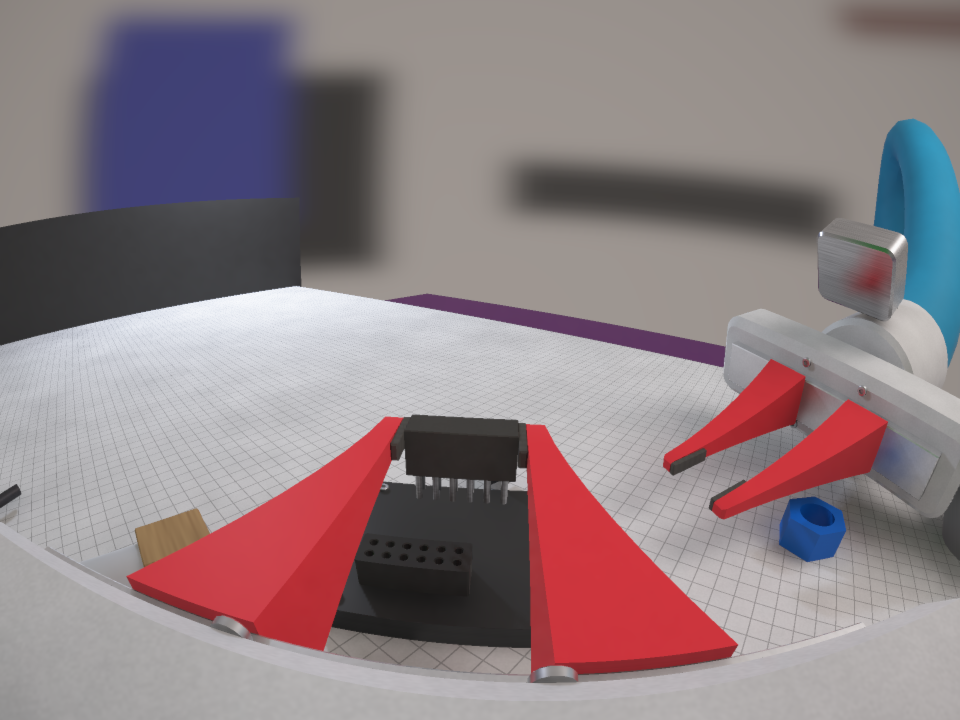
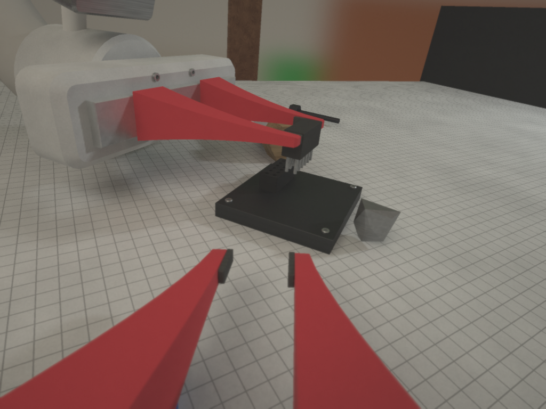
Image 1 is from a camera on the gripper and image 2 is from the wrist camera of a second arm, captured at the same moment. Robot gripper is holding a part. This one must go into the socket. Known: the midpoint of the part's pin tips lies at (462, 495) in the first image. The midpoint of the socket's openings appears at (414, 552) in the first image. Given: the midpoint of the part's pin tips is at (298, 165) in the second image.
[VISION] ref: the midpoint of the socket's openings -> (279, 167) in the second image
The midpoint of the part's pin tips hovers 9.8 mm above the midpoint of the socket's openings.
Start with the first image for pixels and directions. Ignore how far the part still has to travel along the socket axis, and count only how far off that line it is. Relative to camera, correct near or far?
Near
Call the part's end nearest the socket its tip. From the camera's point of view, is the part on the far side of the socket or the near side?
The far side
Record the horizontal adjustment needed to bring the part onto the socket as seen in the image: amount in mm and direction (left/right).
14.7 mm left
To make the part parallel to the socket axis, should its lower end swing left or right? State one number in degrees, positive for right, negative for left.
0
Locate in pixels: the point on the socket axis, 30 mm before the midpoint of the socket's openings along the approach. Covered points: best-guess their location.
(408, 464)
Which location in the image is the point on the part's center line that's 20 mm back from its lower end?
(462, 438)
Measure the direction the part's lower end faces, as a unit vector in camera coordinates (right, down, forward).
[-0.03, 0.96, 0.30]
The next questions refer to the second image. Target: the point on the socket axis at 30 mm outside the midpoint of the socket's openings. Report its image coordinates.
(284, 121)
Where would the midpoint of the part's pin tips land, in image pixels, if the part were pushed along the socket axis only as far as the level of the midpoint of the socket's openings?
(296, 180)
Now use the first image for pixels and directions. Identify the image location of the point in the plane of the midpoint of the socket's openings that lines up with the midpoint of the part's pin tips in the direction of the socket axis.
(461, 520)
